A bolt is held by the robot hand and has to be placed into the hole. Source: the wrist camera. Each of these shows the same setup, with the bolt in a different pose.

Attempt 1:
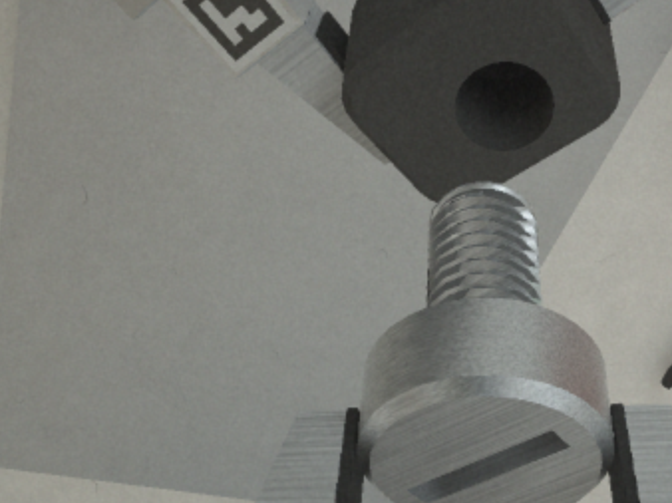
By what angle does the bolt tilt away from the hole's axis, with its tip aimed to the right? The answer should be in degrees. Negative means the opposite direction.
0

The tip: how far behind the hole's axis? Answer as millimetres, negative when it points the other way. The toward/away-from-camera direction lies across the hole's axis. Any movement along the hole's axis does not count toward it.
-1.1
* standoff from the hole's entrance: 29.4 mm

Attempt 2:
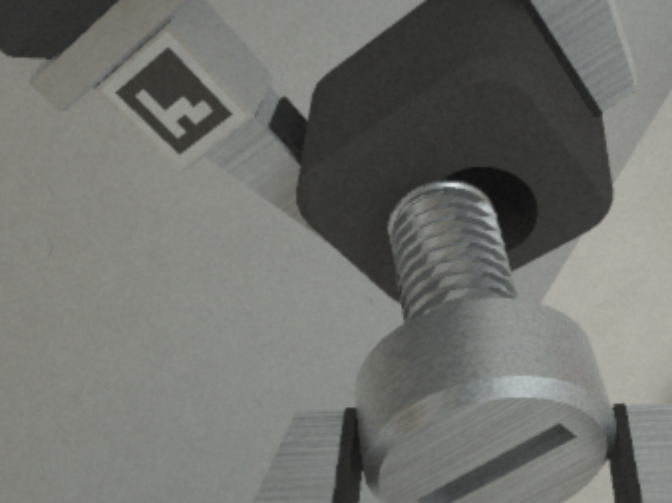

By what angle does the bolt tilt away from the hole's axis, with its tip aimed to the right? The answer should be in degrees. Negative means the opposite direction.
-9

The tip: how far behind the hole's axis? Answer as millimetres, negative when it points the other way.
0.2
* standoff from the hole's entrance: 1.6 mm

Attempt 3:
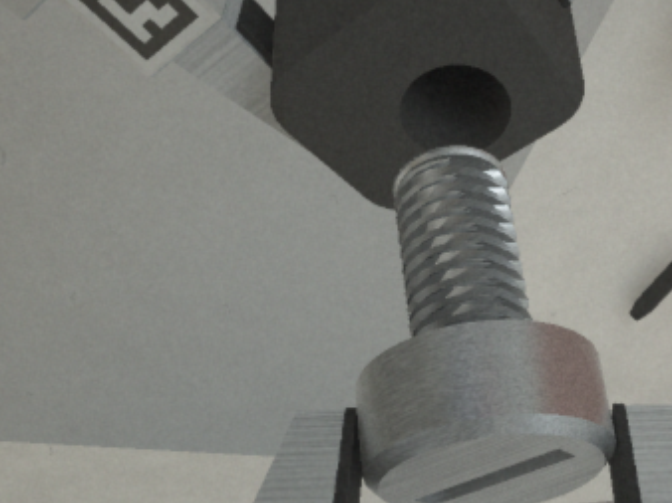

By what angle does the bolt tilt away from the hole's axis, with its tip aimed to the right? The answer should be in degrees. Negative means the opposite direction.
-3

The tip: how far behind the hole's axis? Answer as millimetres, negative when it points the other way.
-2.4
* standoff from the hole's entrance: 16.1 mm

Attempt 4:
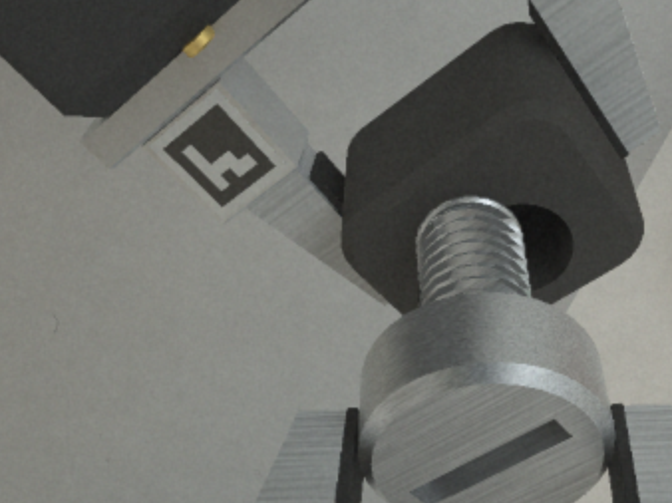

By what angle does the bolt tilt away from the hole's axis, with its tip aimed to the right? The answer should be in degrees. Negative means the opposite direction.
0

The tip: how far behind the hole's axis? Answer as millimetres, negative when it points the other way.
-3.7
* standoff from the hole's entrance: 0.6 mm

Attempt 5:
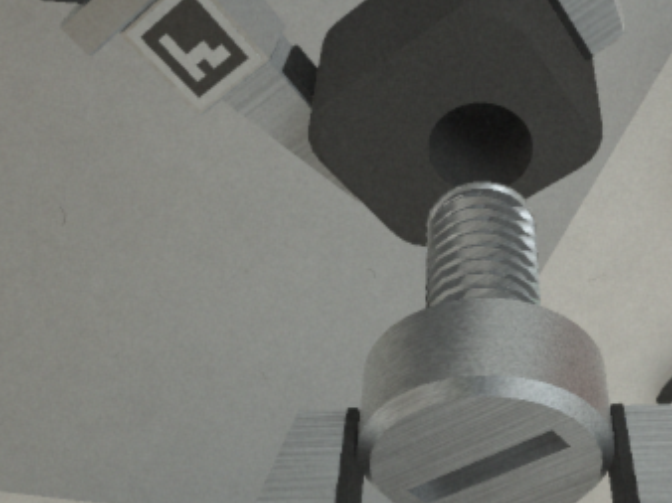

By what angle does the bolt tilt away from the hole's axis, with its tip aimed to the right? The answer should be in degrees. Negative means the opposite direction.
0

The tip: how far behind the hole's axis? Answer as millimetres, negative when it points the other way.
0.0
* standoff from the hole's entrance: 17.2 mm

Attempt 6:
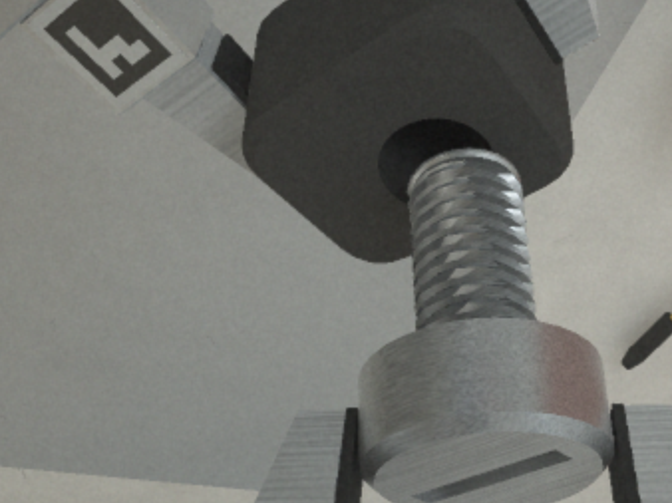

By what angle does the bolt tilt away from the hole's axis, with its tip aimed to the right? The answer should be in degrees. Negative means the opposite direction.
-2

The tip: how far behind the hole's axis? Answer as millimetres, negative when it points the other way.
-0.4
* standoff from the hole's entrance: 4.0 mm

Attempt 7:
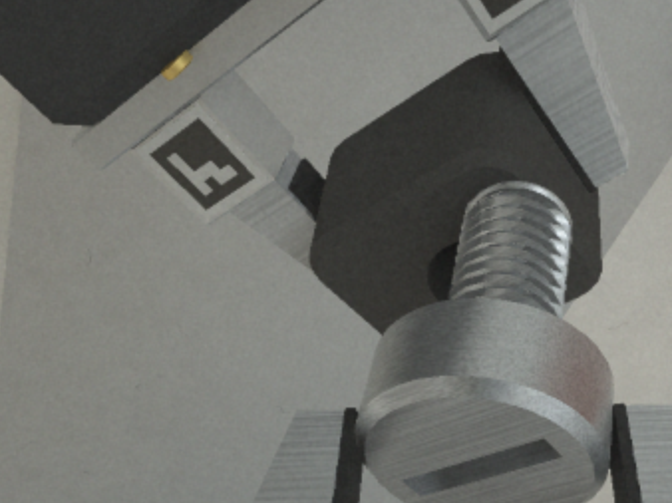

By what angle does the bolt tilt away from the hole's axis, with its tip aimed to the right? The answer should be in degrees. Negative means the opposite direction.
5

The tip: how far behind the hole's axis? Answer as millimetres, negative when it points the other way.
-12.4
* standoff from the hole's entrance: 0.8 mm

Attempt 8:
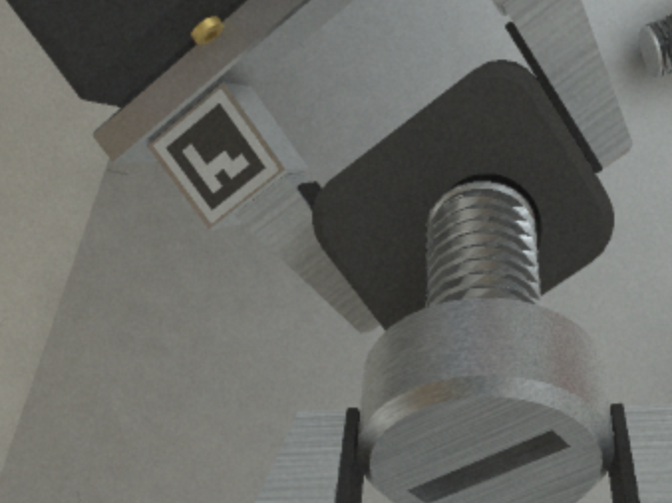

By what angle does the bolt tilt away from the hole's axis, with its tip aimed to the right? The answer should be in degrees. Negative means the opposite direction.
-3

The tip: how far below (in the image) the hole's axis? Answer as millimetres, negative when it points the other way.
-1.8

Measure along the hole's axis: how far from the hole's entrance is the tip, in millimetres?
Hard to tell from nearly end-on: about 0 to 12 mm. A side view would settle it.
